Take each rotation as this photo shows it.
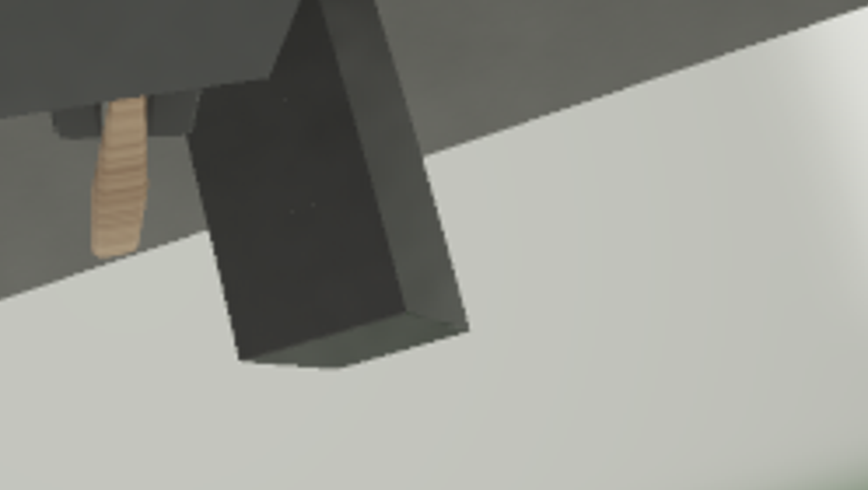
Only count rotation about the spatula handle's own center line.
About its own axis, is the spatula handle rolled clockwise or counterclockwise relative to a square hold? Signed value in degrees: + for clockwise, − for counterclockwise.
-8
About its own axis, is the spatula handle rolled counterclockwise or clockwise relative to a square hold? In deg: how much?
Counterclockwise, 8°
